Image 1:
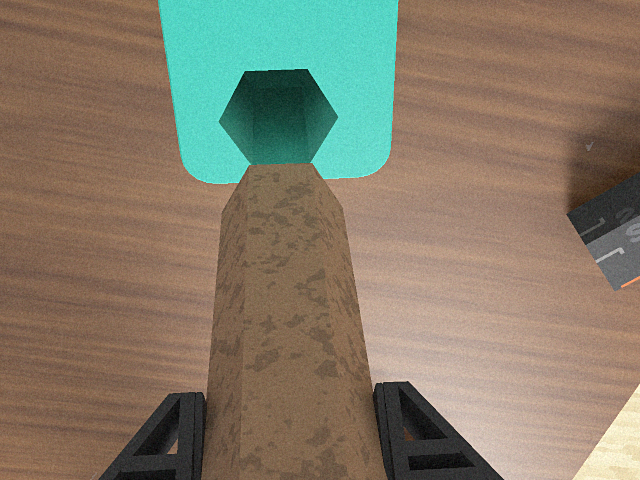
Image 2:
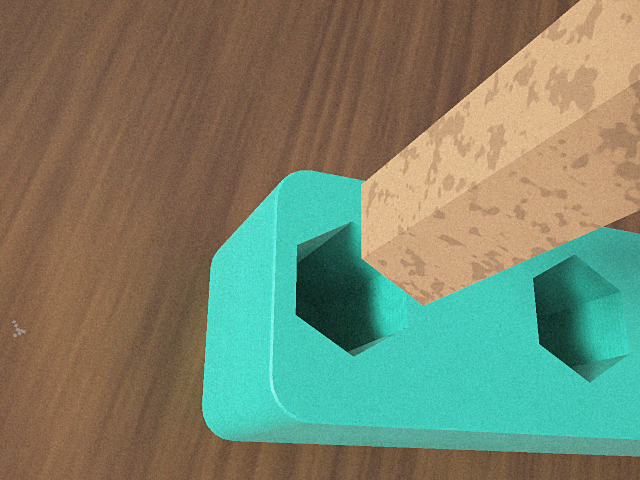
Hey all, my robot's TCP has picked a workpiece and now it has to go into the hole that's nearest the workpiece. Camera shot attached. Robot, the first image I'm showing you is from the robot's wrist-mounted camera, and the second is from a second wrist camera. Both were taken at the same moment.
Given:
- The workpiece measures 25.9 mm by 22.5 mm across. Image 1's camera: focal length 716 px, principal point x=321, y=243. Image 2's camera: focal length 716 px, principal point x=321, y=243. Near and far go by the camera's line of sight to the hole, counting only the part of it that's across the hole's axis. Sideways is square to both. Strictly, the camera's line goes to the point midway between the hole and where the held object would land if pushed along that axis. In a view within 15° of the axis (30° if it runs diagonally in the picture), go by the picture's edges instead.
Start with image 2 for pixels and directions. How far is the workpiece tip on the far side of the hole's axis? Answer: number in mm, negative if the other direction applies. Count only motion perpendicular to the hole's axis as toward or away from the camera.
-3

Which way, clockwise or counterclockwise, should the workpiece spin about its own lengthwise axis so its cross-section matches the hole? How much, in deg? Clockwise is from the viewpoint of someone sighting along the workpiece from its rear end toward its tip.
1° counterclockwise

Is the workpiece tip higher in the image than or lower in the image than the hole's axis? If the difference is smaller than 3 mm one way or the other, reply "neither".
neither

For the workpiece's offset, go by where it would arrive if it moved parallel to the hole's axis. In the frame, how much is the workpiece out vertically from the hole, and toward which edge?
2 mm, toward the top edge
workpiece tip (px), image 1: x=282, y=209
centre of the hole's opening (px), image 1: x=278, y=119
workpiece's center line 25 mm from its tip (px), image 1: x=285, y=283
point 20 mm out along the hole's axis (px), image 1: x=280, y=158
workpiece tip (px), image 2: x=420, y=231
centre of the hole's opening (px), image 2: x=353, y=286
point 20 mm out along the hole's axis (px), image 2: x=399, y=260
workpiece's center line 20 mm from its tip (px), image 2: x=492, y=187
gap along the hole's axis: 35 mm
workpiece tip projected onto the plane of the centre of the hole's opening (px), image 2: x=335, y=284
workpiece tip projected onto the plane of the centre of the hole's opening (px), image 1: x=279, y=134
